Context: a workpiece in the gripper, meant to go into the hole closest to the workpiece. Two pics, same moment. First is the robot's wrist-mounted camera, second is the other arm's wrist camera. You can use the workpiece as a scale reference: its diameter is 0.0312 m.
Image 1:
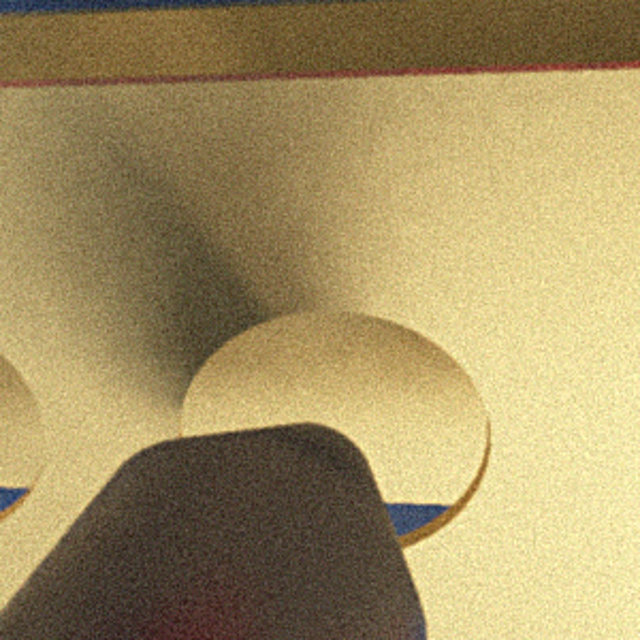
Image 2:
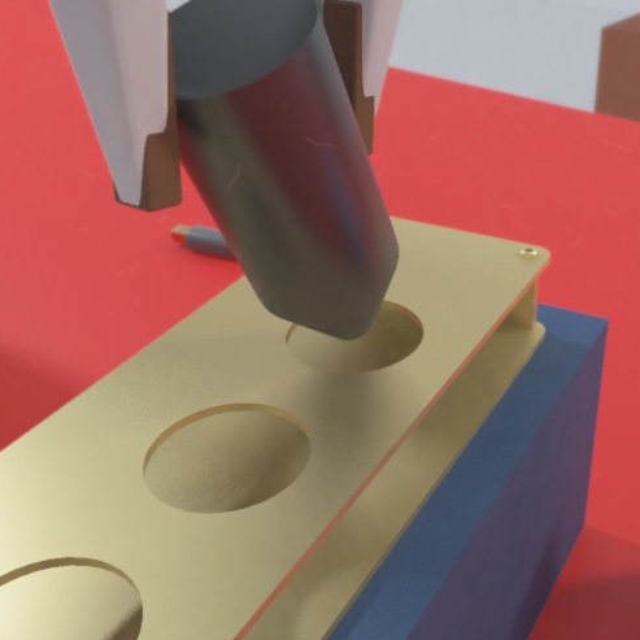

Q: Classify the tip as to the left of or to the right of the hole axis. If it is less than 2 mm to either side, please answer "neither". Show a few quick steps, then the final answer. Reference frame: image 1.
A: Tip at [320, 468], hole at [331, 441]
Gap along the axis ≈ 4.1 mm
Pushed straight in, it lands at [318, 443]
Its miss has a component of 12.6 px to the left
Scale that way ≈ 9.82 px/mm
Offset = 12.6 / 9.82 = 1.3 mm
Answer: neither

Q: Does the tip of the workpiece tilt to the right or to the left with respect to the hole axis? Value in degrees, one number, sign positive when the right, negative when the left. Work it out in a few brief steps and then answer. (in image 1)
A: Tip at [320, 468]
20 mm back along its center line: [244, 598]
If it were straight, that would be at [329, 619]
The difference has a component of 83.7 px to the left
At about 11.71 px/mm, that's 83.7 / 11.71 = 7.1 mm
Its tail end leans asin(7.1 / 20) = 21° that way, so its tip points to the right
Answer: 21
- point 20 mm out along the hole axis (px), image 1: [341, 582]
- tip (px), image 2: [351, 320]
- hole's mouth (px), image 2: [354, 333]
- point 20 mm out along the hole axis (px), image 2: [347, 255]
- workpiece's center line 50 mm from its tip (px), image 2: [272, 145]
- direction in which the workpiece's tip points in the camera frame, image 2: [0.22, 0.57, 0.79]
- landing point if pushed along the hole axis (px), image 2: [353, 336]

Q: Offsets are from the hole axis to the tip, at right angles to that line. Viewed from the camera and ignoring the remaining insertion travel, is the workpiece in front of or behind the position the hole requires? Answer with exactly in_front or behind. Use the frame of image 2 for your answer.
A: in_front

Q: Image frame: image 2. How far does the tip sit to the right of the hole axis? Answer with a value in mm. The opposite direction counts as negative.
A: -0.5

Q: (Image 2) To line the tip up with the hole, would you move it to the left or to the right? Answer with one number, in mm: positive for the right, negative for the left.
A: 0.5

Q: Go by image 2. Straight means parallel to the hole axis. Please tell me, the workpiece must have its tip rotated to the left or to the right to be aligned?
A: To the left.

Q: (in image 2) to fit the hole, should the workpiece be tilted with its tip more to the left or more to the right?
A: left
